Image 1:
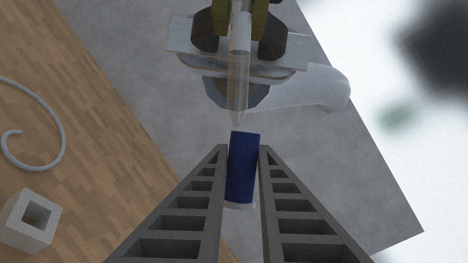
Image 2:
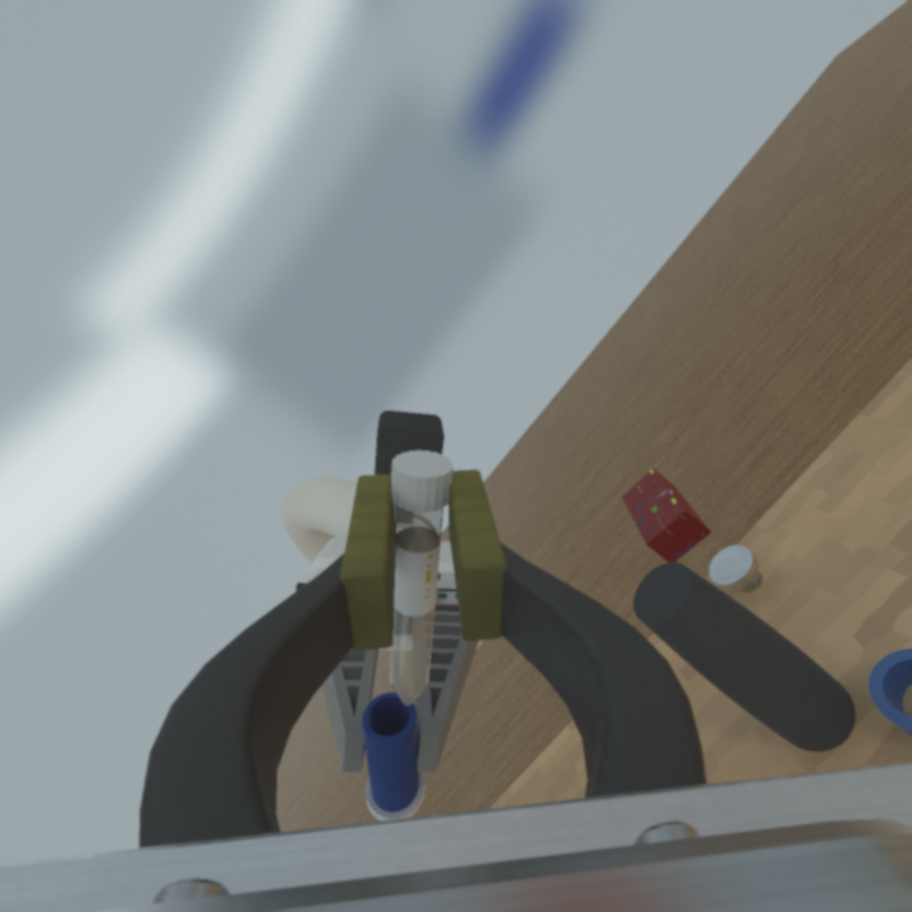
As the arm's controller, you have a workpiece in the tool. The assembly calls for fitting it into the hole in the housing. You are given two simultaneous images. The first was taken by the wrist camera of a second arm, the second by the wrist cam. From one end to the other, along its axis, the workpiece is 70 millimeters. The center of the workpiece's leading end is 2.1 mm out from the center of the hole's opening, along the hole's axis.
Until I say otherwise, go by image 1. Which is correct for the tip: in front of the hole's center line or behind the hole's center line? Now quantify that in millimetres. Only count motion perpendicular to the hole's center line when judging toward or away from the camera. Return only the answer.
in front, 2.3 mm

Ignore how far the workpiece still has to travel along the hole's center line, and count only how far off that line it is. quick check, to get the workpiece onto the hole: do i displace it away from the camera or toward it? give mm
away from the camera, 2.3 mm

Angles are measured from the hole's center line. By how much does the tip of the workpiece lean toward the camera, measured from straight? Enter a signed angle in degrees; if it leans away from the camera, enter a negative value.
-2.0°

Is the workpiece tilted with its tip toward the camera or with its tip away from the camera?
It's tilted 2.0° with its tip away from the camera.

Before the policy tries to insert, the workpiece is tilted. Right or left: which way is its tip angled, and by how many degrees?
Right, 4.4 degrees

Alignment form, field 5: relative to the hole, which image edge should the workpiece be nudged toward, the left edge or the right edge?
Right edge

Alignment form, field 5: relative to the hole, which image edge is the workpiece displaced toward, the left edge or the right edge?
Left edge
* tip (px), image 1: [236, 126]
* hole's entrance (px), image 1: [245, 132]
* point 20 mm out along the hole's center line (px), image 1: [250, 90]
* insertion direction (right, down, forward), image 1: [-0.12, 0.99, -0.01]
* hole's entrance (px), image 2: [389, 715]
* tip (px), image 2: [408, 701]
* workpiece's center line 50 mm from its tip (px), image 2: [417, 546]
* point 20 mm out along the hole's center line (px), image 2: [385, 663]
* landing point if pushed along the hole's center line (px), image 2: [408, 706]
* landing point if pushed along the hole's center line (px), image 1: [235, 131]
